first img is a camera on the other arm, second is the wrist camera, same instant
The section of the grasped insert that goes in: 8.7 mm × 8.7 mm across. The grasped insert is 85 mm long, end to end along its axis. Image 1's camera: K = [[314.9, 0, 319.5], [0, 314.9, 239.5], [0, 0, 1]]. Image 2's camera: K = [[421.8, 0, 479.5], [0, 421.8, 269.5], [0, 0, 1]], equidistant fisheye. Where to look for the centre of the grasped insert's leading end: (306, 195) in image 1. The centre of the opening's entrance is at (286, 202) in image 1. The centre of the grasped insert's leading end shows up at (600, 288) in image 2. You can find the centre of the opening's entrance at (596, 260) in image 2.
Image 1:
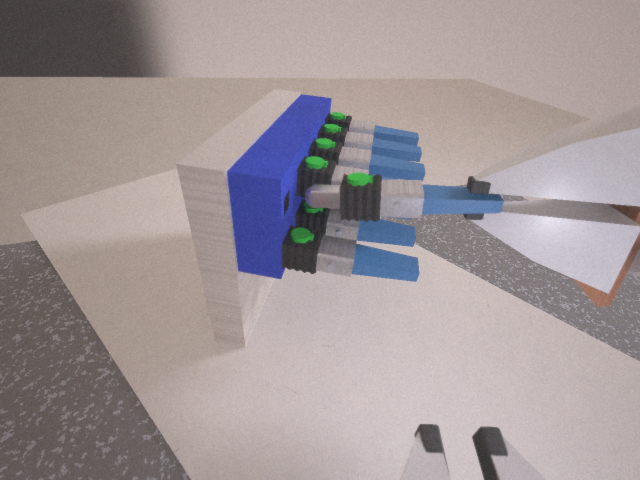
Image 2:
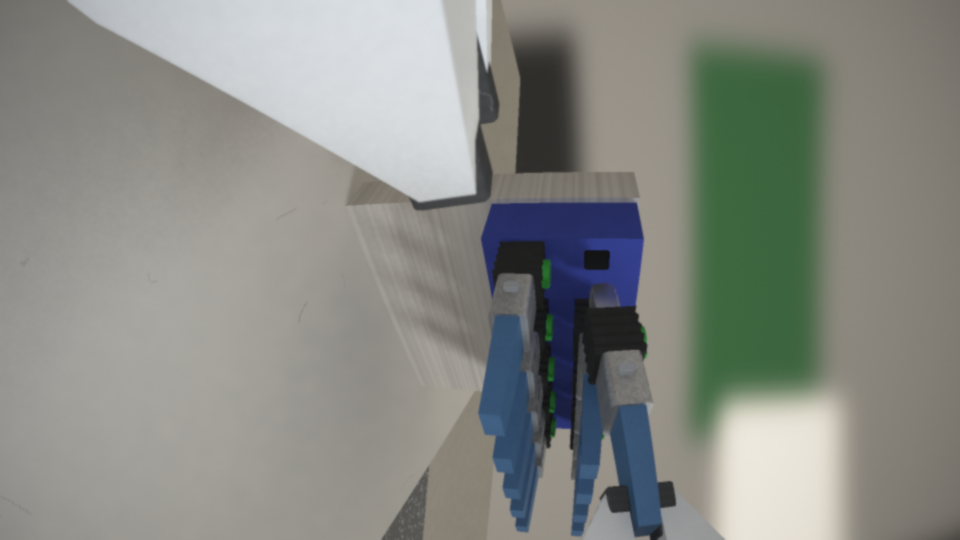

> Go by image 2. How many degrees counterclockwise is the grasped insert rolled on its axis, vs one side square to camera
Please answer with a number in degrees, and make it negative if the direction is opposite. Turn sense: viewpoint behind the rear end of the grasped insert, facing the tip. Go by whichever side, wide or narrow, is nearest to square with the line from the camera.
-16
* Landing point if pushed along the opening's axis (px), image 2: (599, 273)
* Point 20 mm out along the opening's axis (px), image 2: (597, 299)
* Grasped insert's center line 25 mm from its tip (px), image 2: (612, 343)
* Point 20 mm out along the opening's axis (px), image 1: (328, 209)

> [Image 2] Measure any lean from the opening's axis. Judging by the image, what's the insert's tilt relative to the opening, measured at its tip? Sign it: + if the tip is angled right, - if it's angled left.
-8°

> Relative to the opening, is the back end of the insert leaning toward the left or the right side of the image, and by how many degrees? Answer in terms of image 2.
Toward the right side, 8 degrees
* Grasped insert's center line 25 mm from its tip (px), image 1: (359, 197)

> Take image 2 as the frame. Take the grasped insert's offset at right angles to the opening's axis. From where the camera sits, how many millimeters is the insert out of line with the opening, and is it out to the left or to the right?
0.9 mm, to the right

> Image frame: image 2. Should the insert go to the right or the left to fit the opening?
It should go to the left.
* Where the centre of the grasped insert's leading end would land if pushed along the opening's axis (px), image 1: (290, 193)
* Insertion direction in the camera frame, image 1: [-0.98, -0.17, 0.10]
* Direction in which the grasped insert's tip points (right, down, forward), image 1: [-0.98, -0.05, 0.18]

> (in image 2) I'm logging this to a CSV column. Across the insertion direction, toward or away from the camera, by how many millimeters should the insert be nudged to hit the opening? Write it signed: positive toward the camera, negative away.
6.6

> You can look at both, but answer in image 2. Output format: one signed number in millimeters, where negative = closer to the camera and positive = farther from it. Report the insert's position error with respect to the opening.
6.6

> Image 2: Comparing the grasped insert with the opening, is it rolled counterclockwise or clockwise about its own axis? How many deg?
4 deg clockwise

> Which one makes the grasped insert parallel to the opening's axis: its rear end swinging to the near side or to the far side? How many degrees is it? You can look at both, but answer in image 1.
4 deg to the far side

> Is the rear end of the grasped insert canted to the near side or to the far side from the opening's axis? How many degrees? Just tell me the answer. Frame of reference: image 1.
4 deg to the near side
